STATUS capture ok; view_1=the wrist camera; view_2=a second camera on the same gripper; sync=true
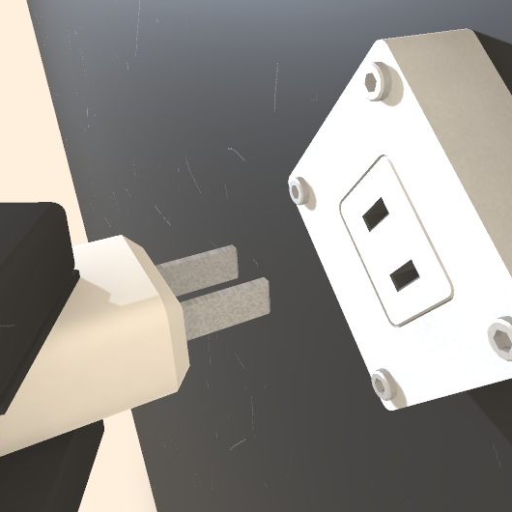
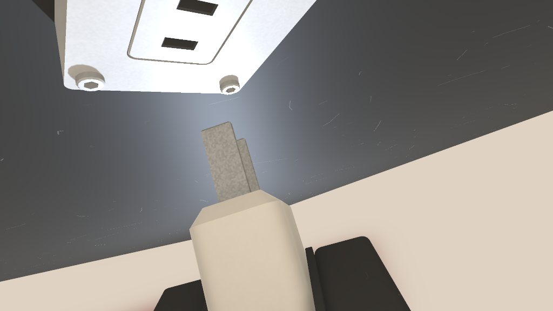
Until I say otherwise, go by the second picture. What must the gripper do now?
Twist the held plug 41° clockwise, as seen from its rear end. Move the held plug 0.16 cm left and 0.37 cm toward the camera. Then slide it straight in.
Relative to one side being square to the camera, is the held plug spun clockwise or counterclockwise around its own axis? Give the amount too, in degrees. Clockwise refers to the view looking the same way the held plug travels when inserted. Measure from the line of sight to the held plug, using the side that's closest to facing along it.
counterclockwise, 11°
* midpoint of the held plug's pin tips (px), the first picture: x=251, y=277
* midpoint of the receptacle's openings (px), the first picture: x=389, y=245
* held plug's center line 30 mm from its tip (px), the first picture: x=74, y=330
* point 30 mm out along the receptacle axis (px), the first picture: x=242, y=289
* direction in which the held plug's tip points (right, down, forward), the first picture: [0.89, -0.24, 0.39]
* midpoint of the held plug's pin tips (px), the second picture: x=224, y=134
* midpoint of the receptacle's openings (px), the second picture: x=188, y=26
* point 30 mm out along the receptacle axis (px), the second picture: x=220, y=146
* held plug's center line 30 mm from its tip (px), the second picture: x=262, y=271
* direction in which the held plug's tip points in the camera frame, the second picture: [-0.29, -0.93, 0.24]
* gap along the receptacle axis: 2.65 cm
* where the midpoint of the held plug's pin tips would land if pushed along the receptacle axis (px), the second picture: x=197, y=35
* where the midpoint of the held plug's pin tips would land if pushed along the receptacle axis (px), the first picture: x=376, y=240
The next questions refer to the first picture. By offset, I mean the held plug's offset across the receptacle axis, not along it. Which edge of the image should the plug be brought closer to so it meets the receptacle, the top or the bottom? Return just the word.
bottom
